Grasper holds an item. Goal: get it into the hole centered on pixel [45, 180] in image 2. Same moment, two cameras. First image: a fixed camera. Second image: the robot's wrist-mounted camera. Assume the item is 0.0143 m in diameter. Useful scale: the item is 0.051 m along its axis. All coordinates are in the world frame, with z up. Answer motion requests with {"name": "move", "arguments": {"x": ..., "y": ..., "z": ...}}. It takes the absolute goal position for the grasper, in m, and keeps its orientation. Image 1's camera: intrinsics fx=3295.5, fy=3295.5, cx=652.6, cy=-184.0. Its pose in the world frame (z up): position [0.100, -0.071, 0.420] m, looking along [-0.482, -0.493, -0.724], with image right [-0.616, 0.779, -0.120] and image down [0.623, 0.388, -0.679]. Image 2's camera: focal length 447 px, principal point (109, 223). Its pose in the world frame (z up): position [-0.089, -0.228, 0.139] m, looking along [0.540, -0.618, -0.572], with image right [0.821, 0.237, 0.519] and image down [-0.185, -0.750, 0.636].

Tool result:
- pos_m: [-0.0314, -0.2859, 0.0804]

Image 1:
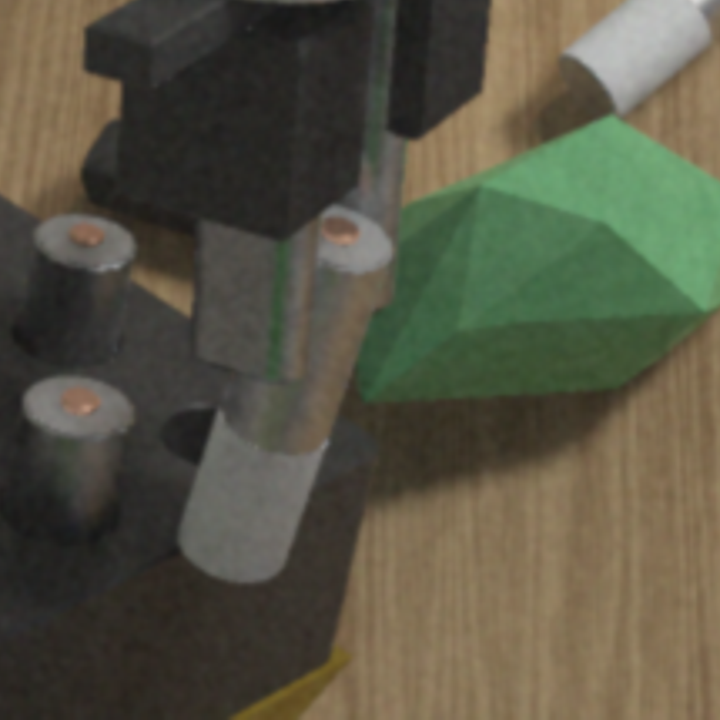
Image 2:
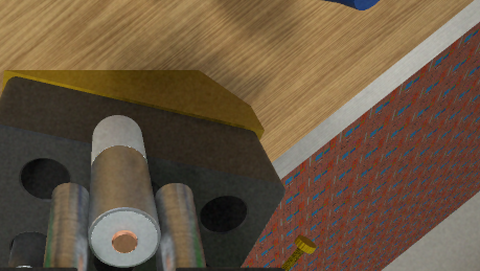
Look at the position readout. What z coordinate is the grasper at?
0.0804 m

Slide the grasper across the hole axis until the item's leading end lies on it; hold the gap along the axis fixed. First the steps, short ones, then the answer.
Now at [-0.0314, -0.2859, 0.0804]
Move by [-0.0152, -0.0198, -0.0095]
x: -0.0314 - 0.0152 = -0.0466
y: -0.2859 - 0.0198 = -0.3057
z: 0.0804 - 0.0095 = 0.0709
=> {"name": "move", "arguments": {"x": -0.0466, "y": -0.3057, "z": 0.0709}}

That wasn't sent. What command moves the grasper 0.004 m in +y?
{"name": "move", "arguments": {"x": -0.0314, "y": -0.2819, "z": 0.0804}}
